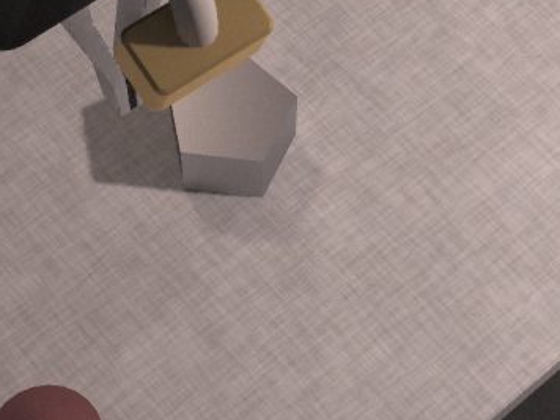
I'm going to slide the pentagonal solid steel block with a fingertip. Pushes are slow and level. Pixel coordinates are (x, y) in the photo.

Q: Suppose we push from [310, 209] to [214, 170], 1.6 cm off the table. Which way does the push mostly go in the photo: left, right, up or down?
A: left

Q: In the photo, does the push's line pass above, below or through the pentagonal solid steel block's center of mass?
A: Below it

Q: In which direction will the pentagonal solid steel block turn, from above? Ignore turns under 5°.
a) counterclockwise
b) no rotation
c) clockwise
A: c
